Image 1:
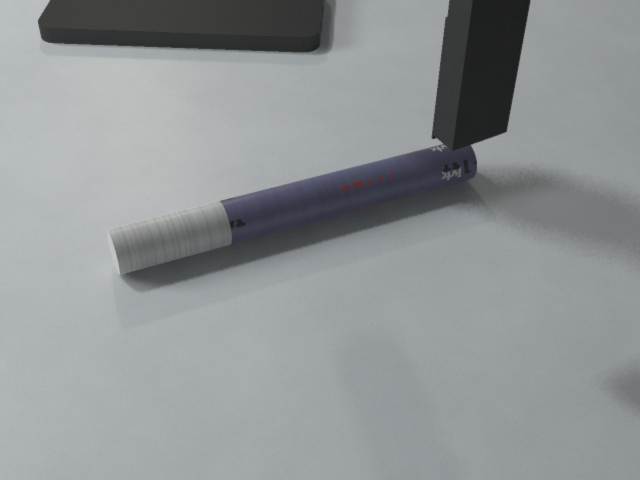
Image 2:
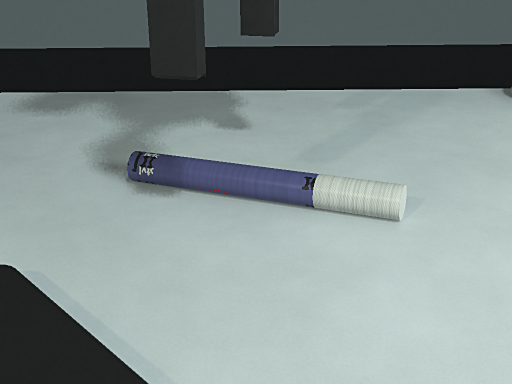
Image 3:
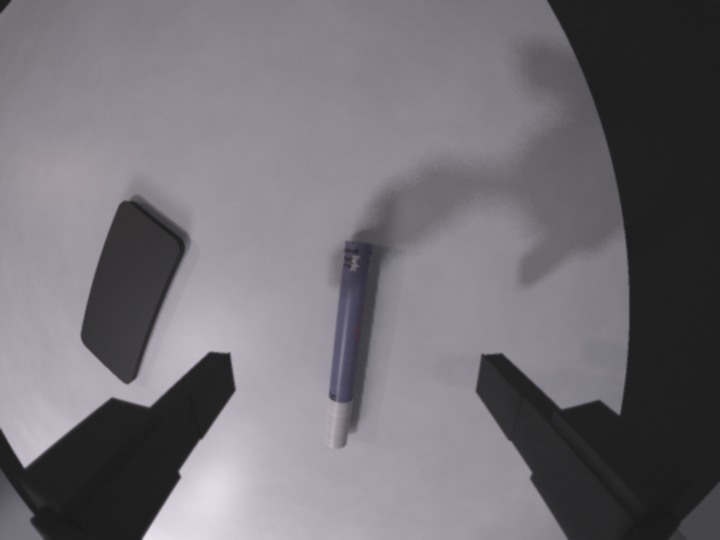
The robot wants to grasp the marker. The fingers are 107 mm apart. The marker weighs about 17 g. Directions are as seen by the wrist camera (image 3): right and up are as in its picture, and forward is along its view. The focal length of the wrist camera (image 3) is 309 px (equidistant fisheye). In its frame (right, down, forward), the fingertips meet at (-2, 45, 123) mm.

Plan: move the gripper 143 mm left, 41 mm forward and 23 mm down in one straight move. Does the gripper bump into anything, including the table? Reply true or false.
false

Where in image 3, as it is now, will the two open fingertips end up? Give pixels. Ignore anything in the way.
(94, 360) and (210, 381)

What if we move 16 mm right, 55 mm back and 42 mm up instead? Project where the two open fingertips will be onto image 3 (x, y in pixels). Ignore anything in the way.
(194, 277) and (600, 279)

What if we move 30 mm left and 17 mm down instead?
(181, 397) and (410, 412)

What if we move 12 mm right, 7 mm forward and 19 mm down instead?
(266, 406) and (491, 402)

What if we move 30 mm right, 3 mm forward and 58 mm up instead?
(298, 236) and (537, 241)

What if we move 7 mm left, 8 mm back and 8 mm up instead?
(210, 358) and (472, 362)

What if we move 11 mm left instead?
(212, 369) and (455, 374)

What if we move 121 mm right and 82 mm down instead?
(483, 506) and (621, 462)
